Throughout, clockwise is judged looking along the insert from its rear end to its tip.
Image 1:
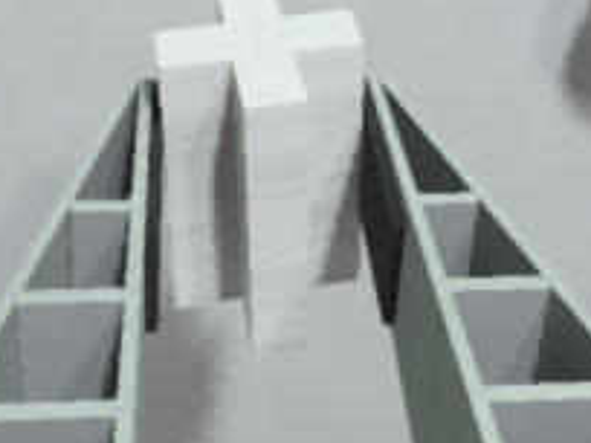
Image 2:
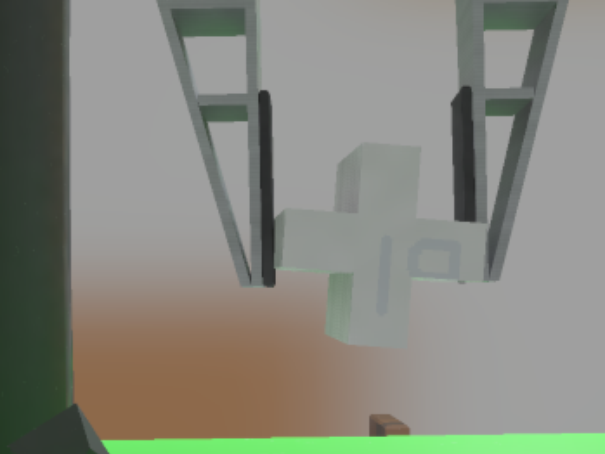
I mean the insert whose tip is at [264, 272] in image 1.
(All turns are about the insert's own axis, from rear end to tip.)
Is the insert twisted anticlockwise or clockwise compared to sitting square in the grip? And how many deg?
6° anticlockwise
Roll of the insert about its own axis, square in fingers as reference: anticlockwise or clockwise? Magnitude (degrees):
6° anticlockwise
